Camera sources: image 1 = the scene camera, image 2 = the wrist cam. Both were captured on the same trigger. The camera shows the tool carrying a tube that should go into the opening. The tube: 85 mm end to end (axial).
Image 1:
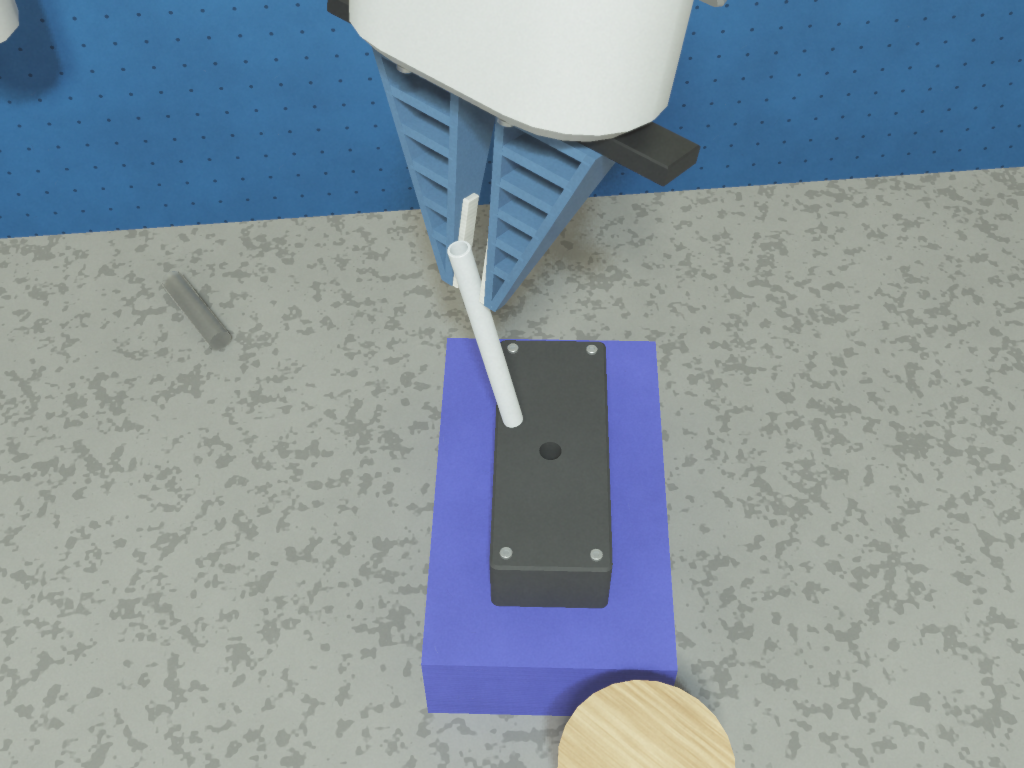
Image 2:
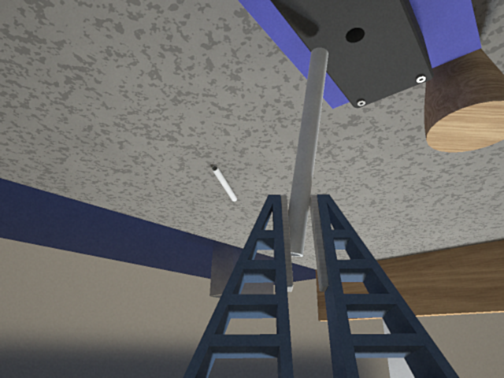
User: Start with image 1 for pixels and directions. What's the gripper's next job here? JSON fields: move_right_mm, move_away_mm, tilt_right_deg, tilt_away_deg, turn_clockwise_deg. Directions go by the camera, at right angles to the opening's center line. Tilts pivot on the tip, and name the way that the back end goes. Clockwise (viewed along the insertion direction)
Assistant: {"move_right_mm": 13.5, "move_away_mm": -7.5, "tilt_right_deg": 11, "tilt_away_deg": 0, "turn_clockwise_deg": 0}
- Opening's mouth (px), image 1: (550, 450)
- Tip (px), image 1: (513, 419)
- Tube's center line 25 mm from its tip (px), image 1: (499, 375)
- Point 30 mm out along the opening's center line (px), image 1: (552, 398)
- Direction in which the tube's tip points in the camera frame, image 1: [0.19, 0.62, 0.76]
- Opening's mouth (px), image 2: (355, 35)
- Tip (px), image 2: (319, 53)
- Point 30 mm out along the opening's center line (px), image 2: (363, 90)
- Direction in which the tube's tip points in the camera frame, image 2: [0.17, -0.93, 0.32]
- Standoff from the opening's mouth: 8.4 mm
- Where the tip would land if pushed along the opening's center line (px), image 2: (318, 39)
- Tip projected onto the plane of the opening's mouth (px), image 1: (513, 433)
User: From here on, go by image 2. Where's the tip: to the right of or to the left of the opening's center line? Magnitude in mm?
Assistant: 15.2 mm left
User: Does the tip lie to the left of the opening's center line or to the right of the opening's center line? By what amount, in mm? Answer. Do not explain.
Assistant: 15.2 mm left
